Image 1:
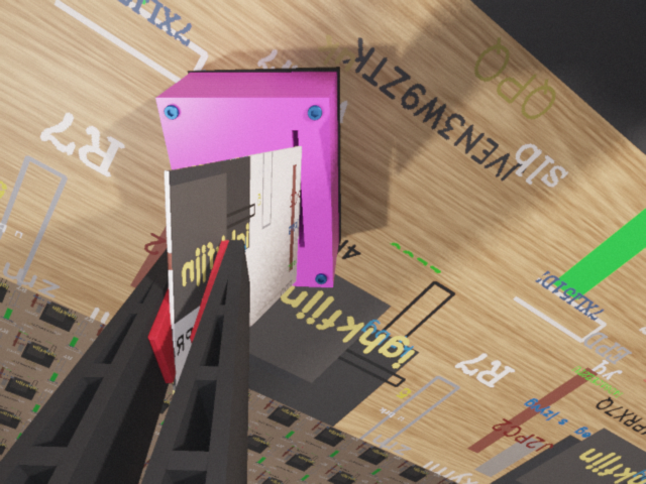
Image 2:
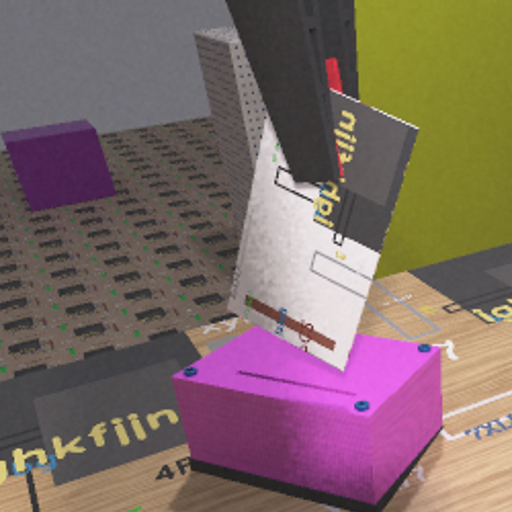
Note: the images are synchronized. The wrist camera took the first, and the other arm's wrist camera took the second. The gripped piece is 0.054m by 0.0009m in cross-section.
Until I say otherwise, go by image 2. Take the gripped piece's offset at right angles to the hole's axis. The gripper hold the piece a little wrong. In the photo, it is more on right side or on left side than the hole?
Left side
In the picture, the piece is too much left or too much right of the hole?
Too much left
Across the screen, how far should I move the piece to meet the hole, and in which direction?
1.5 mm to the right
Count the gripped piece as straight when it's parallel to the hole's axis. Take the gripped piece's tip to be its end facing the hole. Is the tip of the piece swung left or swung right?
It's swung left.
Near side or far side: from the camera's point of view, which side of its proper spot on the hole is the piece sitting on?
Near side
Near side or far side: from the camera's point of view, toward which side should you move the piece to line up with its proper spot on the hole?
Far side
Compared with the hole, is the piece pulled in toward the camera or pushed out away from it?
Pulled in
